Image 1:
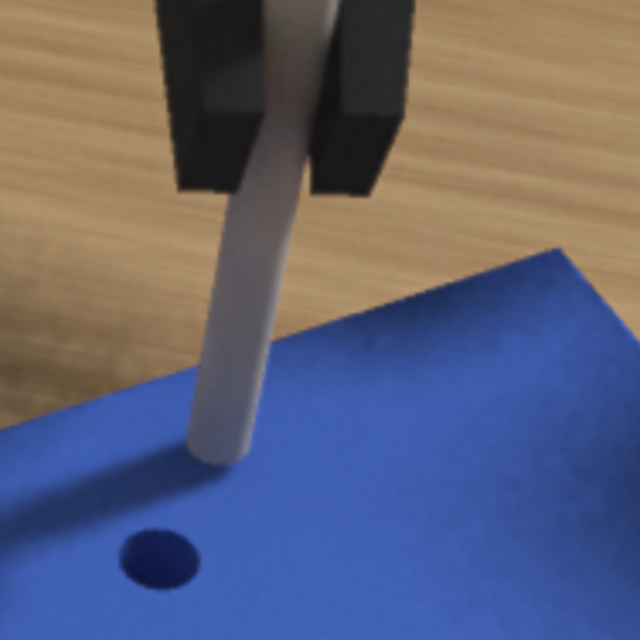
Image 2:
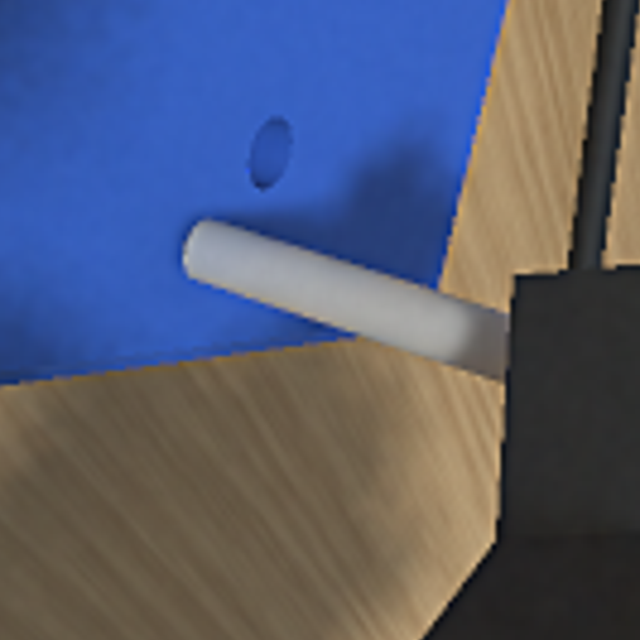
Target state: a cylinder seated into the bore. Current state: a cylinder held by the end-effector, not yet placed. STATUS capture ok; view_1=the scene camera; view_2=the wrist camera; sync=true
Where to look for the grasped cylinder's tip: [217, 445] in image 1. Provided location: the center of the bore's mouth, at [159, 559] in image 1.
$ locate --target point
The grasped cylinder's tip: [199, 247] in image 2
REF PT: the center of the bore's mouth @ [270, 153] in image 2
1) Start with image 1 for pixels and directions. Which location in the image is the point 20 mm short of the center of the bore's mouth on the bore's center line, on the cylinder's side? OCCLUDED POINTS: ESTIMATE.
[193, 365]
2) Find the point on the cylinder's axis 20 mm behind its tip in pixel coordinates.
[254, 247]
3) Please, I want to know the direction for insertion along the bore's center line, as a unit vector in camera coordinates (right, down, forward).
[-0.01, 0.59, 0.81]
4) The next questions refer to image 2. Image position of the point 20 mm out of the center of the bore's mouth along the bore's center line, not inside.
[485, 215]
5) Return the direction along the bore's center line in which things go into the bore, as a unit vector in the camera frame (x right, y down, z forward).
[-0.90, -0.28, 0.33]
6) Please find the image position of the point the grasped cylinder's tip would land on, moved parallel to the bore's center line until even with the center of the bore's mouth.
[187, 244]
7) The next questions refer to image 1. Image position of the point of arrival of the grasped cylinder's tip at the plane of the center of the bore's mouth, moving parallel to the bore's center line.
[215, 455]
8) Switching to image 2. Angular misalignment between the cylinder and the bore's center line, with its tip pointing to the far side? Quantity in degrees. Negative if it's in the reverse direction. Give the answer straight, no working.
0
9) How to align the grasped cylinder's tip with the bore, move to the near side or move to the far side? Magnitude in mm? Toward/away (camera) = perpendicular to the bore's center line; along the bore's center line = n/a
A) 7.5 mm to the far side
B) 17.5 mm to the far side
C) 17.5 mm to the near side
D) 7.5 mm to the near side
A
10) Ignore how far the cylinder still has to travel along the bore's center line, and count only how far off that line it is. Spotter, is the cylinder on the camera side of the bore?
Yes
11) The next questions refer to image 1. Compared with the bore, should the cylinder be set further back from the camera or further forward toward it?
Further forward
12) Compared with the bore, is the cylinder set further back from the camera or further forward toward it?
Further back
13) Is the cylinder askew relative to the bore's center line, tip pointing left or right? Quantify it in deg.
0°
